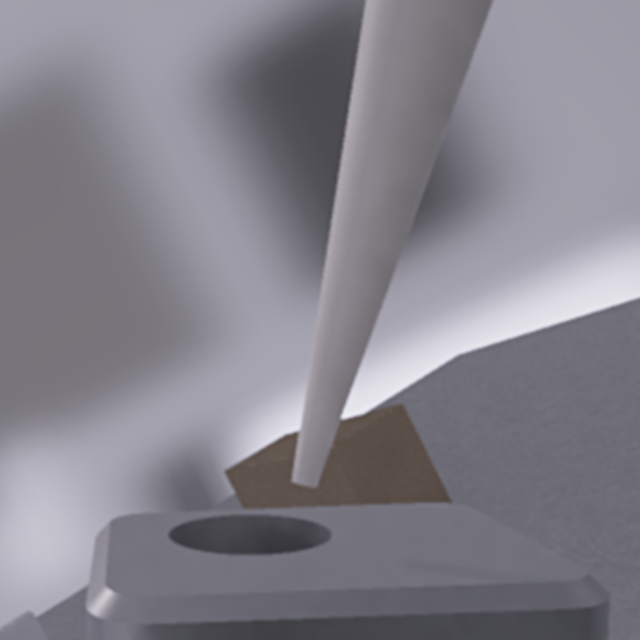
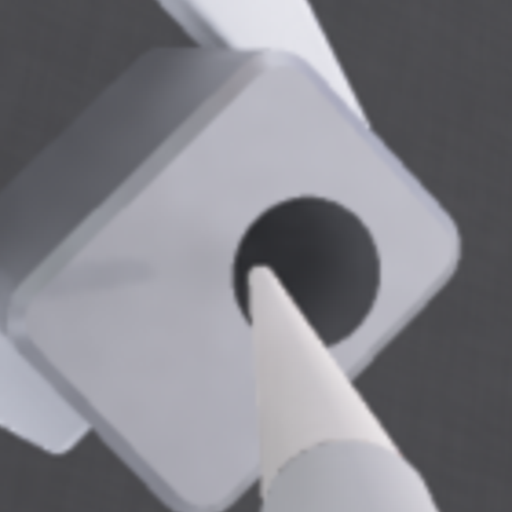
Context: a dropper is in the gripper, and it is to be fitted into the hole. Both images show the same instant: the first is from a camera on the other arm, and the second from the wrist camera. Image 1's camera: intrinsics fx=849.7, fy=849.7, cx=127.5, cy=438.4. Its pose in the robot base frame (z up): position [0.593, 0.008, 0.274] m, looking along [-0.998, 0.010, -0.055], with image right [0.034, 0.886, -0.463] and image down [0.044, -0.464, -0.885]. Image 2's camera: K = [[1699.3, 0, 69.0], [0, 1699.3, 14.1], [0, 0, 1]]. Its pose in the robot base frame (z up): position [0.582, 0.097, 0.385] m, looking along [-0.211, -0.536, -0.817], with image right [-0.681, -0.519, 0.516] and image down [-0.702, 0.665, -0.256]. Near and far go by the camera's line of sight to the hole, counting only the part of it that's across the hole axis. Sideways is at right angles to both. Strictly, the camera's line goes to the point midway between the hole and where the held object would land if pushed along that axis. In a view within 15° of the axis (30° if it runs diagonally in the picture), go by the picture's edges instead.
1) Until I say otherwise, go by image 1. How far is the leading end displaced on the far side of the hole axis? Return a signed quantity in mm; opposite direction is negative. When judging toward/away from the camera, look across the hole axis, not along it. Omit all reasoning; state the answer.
-4.0
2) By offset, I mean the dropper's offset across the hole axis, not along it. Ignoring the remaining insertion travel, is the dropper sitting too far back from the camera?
No.
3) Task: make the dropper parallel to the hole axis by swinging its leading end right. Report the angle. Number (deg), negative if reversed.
14.7
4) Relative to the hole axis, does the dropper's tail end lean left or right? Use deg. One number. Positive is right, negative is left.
14.7
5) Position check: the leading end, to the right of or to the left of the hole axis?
right
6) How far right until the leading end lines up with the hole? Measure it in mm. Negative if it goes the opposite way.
-4.9
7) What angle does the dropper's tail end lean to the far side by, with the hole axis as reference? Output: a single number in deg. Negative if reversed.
4.8
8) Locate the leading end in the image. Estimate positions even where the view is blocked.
(304, 484)
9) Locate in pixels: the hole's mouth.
(249, 533)
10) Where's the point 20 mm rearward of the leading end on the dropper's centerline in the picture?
(363, 254)
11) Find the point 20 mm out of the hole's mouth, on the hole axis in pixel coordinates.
(245, 314)
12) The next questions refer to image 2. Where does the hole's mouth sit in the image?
(307, 273)
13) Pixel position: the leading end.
(260, 277)
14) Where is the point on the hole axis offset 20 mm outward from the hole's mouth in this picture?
(382, 306)
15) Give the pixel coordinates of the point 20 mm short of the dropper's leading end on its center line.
(290, 363)
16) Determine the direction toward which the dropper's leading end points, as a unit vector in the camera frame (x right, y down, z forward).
[-0.01, -0.19, 0.98]
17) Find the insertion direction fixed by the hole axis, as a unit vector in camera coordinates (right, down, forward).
[-0.18, 0.01, 0.98]
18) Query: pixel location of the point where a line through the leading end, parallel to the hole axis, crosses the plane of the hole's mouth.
(244, 269)
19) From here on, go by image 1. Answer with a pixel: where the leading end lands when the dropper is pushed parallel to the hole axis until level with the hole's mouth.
(304, 544)
